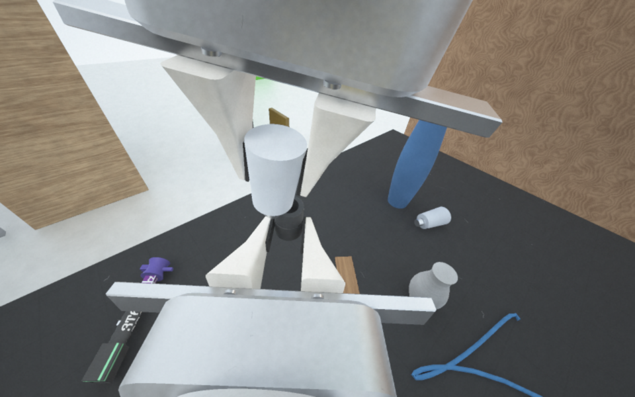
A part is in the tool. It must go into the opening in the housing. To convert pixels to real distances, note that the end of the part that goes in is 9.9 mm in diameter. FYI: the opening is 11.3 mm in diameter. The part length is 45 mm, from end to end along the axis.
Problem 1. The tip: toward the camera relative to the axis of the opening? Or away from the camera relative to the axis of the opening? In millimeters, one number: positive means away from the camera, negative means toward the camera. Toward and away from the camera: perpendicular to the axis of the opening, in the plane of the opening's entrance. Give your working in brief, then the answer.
Tip at x=272, y=211, opening at x=288, y=205
Gap along the axis ≈ 0.6 mm
Pushed straight in, it lands at x=272, y=212
Its miss has a component of 5.9 px toward the camera
Scale that way ≈ 1.38 px/mm
Offset = 5.9 / 1.38 = 4.3 mm
=> -4.3
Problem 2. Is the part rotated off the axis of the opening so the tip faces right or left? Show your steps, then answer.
Tip at x=272, y=211
30 mm back along its center line: x=274, y=169
If it were straight, that would be at x=268, y=168
The difference has a component of 6.2 px right
At about 2.29 px/mm, that's 6.2 / 2.29 = 2.7 mm
Its back end leans asin(2.7 / 30) = 5° that way, so its tip points left
=> Left
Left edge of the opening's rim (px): x=278, y=205
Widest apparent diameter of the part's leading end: 18 px
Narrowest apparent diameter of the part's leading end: 14 px
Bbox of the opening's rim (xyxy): [278, 198, 298, 213]
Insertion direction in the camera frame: [-0.08, 0.67, 0.73]
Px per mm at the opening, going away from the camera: 1.3
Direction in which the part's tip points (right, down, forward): [-0.17, 0.66, 0.73]
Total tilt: 5 degrees
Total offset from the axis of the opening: 10.1 mm
